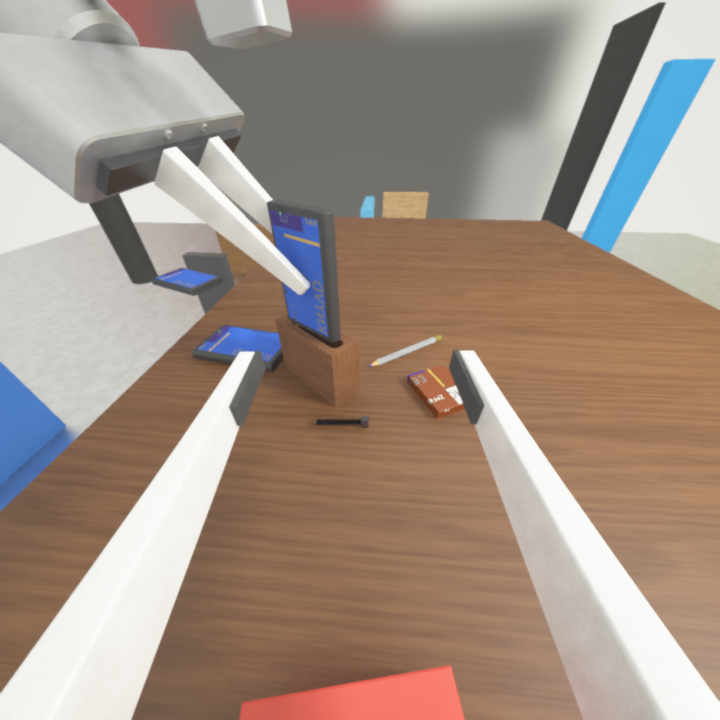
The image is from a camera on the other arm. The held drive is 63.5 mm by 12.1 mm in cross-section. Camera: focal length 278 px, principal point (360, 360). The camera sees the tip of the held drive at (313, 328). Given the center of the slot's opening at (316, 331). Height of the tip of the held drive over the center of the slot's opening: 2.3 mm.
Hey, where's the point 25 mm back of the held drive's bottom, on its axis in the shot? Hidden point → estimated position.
(310, 303)
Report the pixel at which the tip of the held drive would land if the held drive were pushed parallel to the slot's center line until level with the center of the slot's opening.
(313, 330)
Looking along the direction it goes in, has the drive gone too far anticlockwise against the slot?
Yes
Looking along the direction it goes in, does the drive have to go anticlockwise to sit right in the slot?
No
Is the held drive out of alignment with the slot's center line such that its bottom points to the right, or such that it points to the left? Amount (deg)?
Right, 0.3°
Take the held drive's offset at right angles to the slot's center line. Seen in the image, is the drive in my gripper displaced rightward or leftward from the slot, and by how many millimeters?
Leftward, 2.1 mm
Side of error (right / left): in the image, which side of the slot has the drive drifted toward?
Left
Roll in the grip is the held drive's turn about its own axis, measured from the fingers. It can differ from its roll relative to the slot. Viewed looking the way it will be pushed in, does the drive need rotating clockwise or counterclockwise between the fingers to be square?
counterclockwise
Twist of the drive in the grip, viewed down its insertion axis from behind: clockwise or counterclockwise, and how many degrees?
Clockwise 27.5°
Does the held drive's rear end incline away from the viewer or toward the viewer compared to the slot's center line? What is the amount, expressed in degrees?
Toward, 0.2°
